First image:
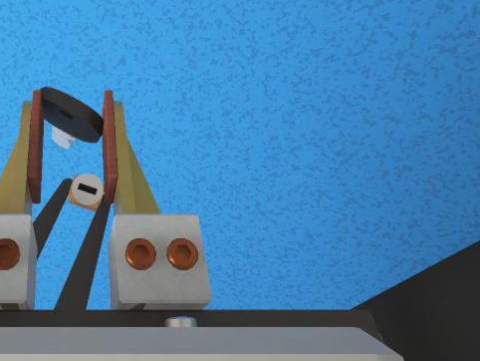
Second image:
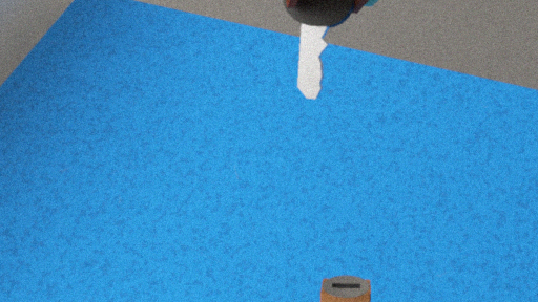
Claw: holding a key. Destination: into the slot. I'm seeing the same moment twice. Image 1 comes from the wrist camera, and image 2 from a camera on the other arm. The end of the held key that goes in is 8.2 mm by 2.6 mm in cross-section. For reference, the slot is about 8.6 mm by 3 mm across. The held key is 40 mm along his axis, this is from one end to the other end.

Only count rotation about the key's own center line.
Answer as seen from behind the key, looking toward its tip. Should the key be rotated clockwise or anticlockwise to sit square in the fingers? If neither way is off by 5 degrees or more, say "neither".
anticlockwise
